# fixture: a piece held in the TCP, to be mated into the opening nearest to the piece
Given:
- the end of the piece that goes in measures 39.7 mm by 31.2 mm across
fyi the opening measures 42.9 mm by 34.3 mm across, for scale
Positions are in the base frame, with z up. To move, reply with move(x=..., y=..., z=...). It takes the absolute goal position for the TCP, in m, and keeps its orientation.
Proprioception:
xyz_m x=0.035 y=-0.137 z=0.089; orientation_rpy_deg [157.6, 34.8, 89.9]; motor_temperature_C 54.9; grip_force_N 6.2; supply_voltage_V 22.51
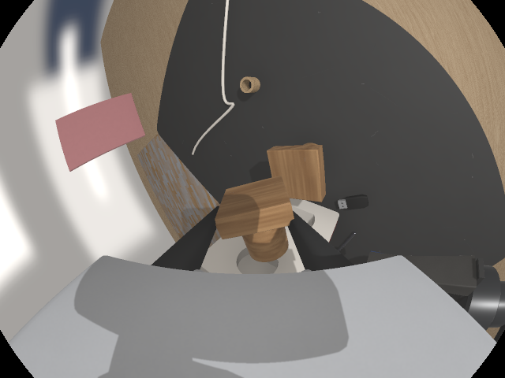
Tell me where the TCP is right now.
x=0.035 y=-0.137 z=0.089
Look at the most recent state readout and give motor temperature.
54.9 C
